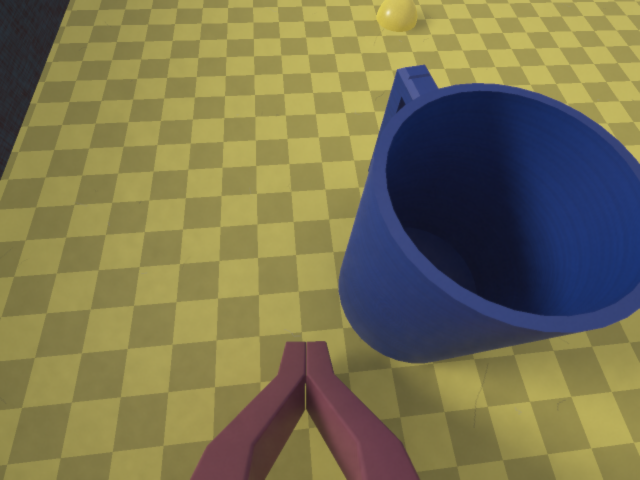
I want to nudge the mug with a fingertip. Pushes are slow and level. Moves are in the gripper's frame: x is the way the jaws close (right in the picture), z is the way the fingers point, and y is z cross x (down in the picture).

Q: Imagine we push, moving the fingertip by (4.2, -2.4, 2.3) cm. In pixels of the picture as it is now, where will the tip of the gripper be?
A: (390, 285)

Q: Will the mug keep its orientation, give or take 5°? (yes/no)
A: yes

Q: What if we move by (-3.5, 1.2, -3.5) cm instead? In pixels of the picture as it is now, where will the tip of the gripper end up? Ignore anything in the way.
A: (205, 455)

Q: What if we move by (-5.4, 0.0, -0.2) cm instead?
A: (182, 362)

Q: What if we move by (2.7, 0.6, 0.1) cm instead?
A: (364, 368)

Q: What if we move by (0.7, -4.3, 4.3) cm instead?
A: (320, 236)
